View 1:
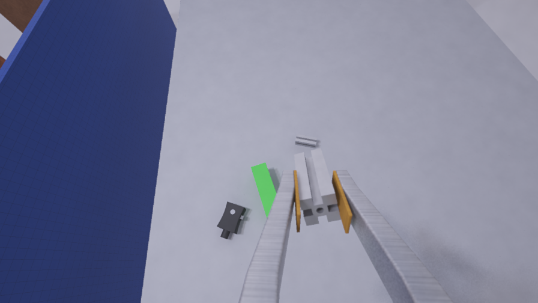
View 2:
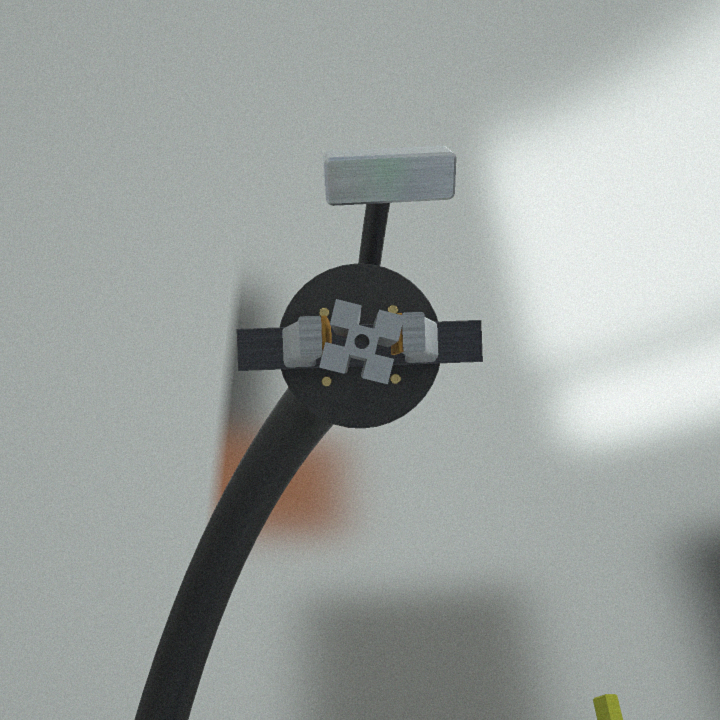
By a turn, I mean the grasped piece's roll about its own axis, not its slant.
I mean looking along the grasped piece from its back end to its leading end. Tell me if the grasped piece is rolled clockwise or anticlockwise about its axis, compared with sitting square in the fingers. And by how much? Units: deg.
Anticlockwise, 16°
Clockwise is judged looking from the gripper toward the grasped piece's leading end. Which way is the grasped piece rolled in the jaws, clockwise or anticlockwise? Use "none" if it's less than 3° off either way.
Anticlockwise
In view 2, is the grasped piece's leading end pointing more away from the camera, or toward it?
Toward
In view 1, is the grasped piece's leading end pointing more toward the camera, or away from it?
Away
